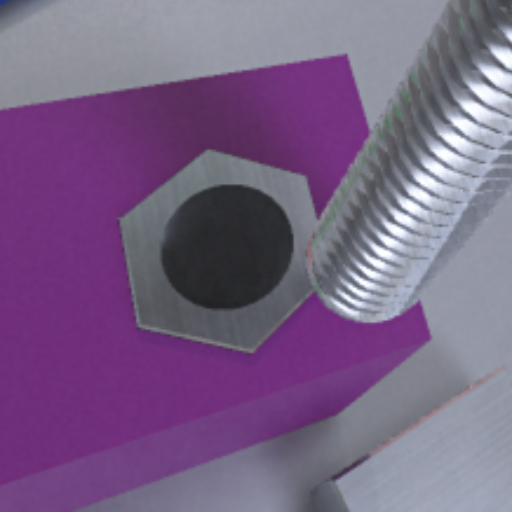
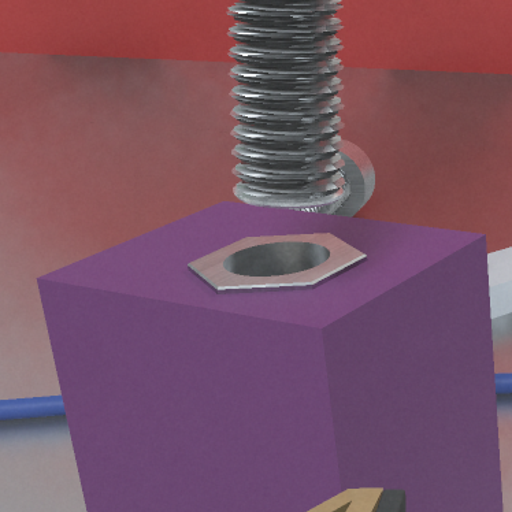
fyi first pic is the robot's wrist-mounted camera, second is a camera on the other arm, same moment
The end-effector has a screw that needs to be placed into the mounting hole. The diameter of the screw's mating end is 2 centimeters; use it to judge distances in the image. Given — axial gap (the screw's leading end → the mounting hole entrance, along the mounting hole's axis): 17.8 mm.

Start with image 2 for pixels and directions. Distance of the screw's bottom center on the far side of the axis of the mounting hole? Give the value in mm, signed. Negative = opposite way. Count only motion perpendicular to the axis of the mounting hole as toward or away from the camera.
-20

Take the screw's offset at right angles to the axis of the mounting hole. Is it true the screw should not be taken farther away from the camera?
No

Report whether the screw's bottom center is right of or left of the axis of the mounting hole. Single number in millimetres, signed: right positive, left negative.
4

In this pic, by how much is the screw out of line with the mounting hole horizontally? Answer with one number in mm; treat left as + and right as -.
-4 mm

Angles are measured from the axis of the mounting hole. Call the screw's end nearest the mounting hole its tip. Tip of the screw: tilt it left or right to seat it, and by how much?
Right by 6°

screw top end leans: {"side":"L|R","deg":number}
{"side":"R","deg":6}
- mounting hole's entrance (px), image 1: [229, 244]
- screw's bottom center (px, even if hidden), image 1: [367, 261]
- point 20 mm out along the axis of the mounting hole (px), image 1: [247, 204]
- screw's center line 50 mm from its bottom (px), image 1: [483, 100]
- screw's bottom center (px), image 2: [289, 196]
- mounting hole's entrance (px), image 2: [276, 258]
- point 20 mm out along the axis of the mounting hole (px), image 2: [263, 158]
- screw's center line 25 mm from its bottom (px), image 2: [286, 53]
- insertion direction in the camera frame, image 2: [0.05, 0.90, 0.43]
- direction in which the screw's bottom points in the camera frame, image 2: [-0.05, 0.92, 0.39]
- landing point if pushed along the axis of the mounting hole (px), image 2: [301, 289]
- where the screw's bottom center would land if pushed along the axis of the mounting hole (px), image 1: [341, 292]

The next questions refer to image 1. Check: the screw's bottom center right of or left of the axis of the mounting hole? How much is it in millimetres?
right, 20 mm

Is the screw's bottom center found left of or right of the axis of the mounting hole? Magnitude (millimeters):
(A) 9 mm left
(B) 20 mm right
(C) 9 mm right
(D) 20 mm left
B

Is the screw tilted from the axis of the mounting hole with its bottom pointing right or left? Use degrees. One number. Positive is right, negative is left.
-1

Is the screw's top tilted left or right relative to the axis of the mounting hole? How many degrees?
right, 1 deg

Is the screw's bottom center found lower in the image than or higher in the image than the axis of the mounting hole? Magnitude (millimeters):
lower, 6 mm

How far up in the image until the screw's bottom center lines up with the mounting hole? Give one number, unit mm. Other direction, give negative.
6
